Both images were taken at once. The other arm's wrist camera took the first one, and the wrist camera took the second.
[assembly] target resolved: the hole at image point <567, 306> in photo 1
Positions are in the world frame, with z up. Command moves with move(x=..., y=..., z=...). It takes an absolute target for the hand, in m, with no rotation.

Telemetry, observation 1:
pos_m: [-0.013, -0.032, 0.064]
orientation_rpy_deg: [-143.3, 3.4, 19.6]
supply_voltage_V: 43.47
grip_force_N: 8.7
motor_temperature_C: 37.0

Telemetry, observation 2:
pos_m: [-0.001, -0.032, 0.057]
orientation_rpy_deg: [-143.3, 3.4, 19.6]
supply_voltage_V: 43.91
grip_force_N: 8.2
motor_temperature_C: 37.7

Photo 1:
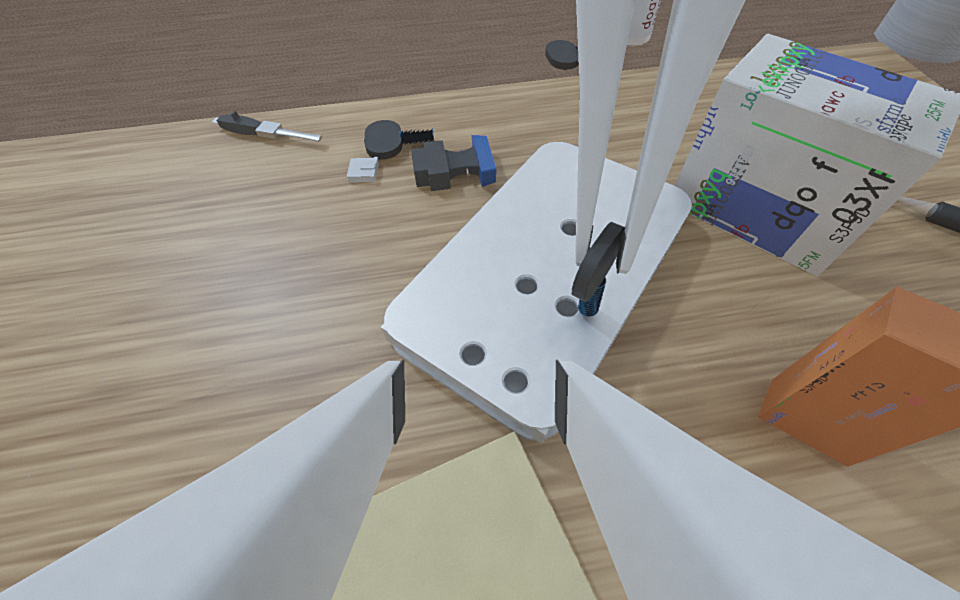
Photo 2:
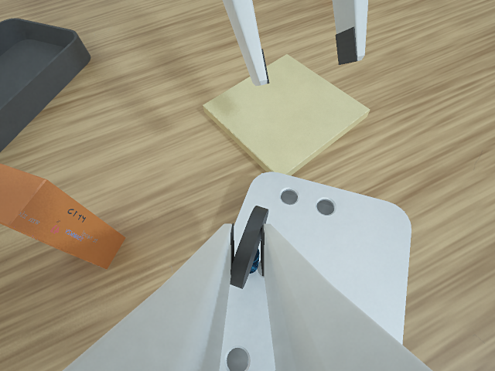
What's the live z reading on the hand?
0.057 m
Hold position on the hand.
move(x=-0.001, y=-0.032, z=0.057)
